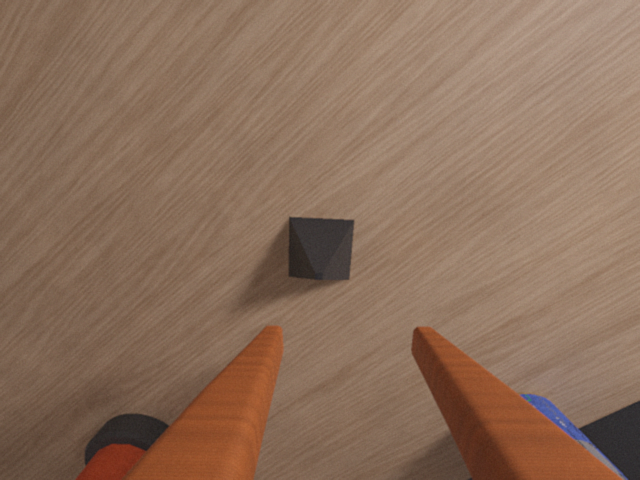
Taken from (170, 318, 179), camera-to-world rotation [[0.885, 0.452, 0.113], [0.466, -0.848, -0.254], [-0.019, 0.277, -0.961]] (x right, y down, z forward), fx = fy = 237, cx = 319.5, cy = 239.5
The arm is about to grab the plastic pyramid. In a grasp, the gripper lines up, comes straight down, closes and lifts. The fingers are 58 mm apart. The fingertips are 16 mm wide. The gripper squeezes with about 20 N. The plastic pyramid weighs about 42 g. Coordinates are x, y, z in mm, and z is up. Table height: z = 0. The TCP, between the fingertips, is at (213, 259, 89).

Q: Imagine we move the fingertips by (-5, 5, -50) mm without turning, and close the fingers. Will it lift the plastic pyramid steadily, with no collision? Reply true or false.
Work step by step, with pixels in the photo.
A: Open fingertips: (292, 278) and (382, 278)
Their height above the table: 39 mm
Way in: clear.
The fingers overlap it by 12 mm from their tips.
Width at the pads: 14 mm
Once gripped, the pads press on it about 25° from head-on.
Weight: about 42 g
Center of mass: (319, 255), 3 mm horizontally from the middle of where it's gripped
The pads can hold that.
Answer: true
